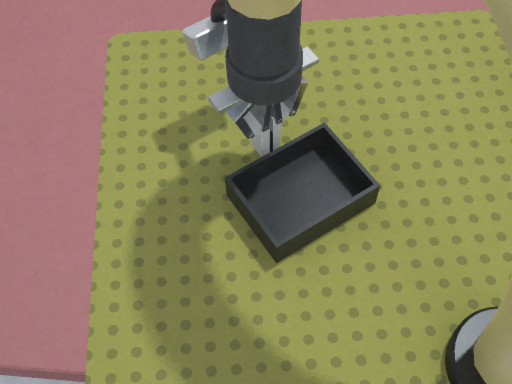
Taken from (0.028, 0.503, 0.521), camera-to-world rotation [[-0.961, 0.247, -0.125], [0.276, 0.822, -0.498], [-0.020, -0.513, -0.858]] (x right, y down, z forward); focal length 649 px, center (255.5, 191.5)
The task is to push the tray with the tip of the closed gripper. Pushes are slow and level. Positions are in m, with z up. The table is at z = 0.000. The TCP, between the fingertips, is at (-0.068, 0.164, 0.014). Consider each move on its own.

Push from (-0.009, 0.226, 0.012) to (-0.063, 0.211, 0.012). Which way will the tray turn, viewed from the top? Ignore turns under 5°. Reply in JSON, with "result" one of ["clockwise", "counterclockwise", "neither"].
{"result": "clockwise"}

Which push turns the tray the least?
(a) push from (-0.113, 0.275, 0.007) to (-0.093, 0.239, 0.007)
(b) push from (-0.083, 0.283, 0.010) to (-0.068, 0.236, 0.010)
(a)

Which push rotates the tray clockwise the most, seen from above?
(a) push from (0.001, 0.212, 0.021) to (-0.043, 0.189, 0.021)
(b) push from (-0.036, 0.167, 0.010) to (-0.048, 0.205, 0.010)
(a)

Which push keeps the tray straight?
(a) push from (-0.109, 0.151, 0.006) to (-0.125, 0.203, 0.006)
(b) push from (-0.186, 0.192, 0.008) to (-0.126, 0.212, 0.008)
(b)

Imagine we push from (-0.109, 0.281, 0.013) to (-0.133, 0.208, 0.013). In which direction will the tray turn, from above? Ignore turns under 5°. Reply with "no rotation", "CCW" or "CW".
CCW
